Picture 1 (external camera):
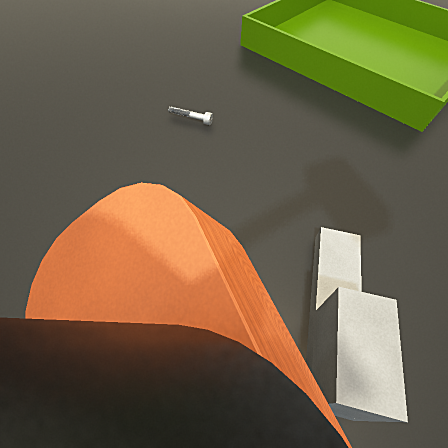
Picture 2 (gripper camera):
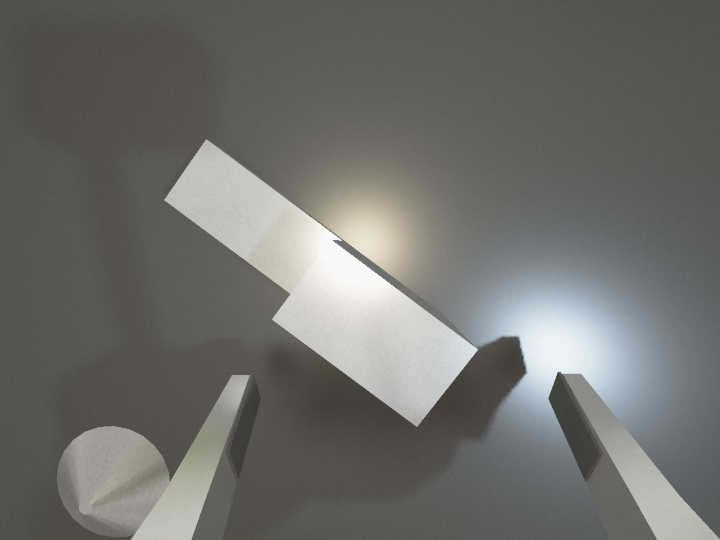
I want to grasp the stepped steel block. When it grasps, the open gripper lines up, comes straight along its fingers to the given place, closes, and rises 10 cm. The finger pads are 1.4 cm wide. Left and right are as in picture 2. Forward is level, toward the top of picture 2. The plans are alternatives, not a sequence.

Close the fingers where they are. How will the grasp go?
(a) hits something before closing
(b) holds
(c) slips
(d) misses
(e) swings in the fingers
c

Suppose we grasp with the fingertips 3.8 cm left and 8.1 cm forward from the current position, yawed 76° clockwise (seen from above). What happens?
A finger hits the stepped steel block on the way in.

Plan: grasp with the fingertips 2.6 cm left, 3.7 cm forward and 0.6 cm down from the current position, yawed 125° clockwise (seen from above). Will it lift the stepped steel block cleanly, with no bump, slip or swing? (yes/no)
yes

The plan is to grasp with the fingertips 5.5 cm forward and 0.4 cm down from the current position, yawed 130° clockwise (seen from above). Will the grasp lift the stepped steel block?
Yes.

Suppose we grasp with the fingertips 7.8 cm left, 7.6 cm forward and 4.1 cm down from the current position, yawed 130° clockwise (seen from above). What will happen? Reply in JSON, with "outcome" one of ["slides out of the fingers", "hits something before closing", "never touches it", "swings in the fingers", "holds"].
{"outcome": "hits something before closing"}

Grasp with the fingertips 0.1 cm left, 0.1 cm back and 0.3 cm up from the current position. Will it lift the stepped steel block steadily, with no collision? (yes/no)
no
